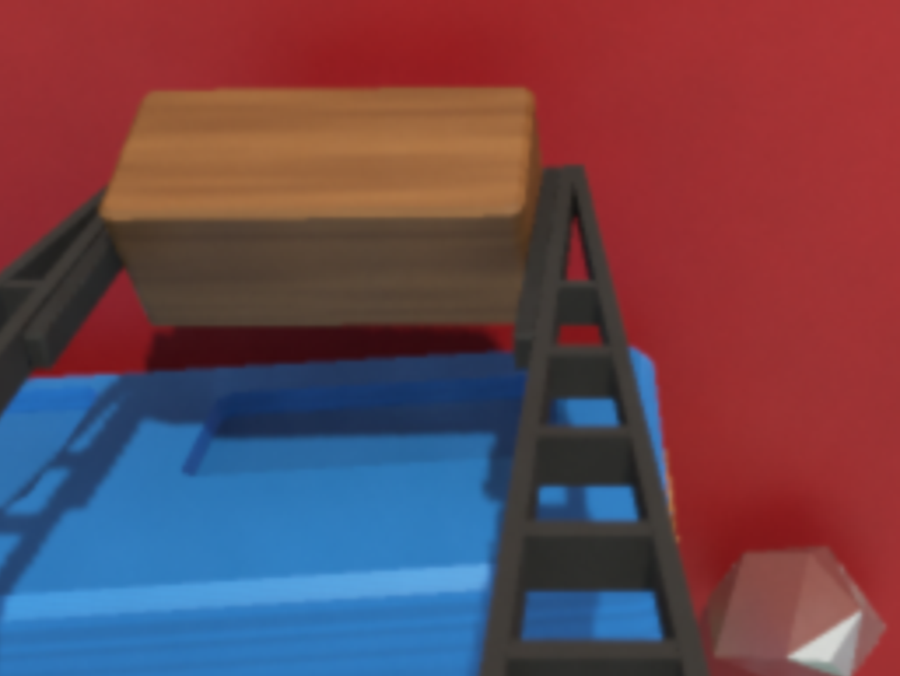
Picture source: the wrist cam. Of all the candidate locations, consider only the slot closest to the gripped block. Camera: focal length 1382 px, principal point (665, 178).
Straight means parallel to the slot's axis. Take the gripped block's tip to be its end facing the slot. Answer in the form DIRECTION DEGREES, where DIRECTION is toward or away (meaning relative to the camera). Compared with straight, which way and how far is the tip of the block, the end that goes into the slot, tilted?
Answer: away 26
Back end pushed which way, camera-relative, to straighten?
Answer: Away from the camera.
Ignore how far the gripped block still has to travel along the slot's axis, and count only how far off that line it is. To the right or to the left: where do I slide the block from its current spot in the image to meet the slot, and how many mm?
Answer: To the right, 1.3 mm
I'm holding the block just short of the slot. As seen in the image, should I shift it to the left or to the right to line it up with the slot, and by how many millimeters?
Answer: To the right, 1.3 mm
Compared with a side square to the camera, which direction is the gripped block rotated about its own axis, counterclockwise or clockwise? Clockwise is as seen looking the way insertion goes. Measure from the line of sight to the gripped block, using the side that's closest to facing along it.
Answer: Clockwise
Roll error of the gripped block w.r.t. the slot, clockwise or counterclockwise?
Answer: Clockwise
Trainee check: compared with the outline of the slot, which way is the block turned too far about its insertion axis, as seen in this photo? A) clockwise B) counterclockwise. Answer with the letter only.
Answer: A
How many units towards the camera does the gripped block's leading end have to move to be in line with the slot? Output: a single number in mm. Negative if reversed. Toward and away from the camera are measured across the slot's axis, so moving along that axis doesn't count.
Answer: -2.2
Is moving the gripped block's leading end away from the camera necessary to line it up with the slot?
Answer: Yes
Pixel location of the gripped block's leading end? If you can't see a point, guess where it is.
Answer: (354, 262)
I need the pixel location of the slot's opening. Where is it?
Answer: (384, 421)
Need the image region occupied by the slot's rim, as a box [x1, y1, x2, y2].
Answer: [176, 372, 566, 477]
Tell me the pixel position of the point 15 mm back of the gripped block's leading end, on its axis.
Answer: (332, 177)
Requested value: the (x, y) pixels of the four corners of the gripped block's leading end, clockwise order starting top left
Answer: (191, 207), (541, 204), (531, 321), (153, 325)
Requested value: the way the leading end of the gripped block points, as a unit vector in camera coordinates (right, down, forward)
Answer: [0.01, 0.70, 0.72]
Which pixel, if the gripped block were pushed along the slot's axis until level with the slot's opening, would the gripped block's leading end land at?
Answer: (374, 431)
